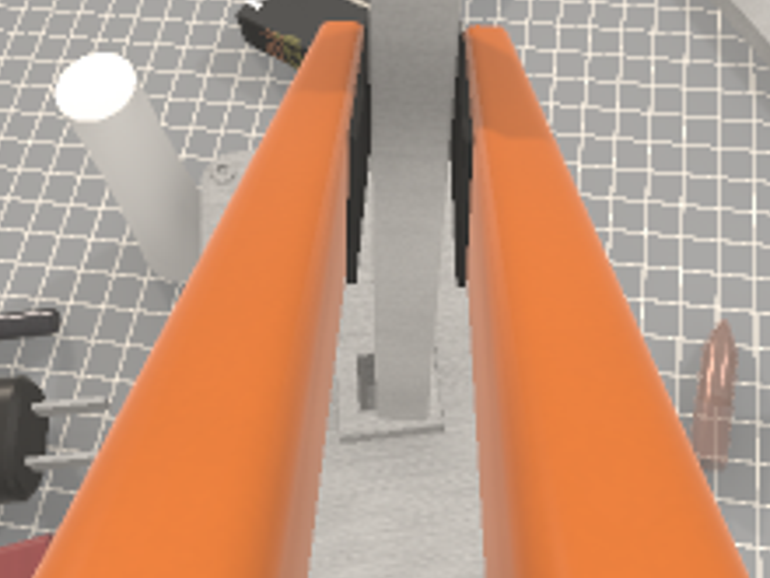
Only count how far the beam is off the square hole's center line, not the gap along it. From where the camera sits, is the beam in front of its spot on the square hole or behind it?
in front
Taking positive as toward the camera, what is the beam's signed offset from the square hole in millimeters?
+7.8 mm
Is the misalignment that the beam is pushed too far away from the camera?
No
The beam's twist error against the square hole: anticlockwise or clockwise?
The twist error is clockwise.
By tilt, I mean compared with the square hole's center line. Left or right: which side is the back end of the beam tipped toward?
Right
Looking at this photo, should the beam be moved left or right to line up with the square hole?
It should be moved left.
